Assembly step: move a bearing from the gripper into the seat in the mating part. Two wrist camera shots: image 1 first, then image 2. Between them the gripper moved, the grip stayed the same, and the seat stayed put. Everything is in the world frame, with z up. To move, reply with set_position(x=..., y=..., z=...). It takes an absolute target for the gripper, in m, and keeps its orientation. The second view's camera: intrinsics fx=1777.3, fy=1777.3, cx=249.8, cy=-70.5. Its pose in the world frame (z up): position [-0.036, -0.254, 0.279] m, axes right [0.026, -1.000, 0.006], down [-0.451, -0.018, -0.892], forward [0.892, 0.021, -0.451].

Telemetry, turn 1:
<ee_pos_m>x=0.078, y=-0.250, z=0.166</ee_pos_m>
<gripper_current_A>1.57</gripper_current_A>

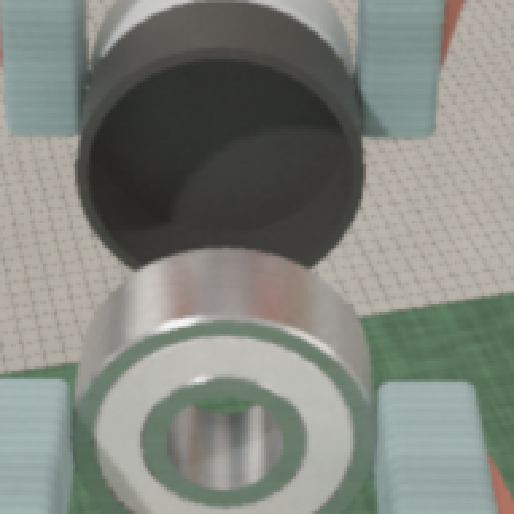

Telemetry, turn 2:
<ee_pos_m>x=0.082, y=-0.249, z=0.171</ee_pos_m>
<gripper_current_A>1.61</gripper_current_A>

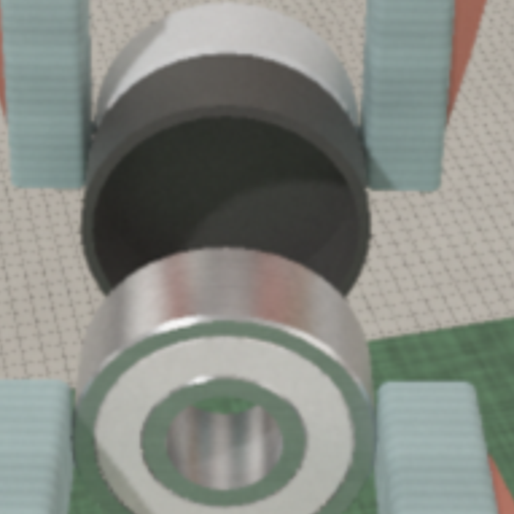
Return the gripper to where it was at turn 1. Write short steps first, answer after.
Now at x=0.082, y=-0.249, z=0.171
Move by x=-0.004, y=-0.001, z=-0.005
x: 0.082 - 0.004 = 0.078
y: -0.249 - 0.001 = -0.250
z: 0.171 - 0.005 = 0.166
Answer: set_position(x=0.078, y=-0.250, z=0.166)
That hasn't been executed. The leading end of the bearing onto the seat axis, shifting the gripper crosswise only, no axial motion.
set_position(x=0.082, y=-0.249, z=0.171)
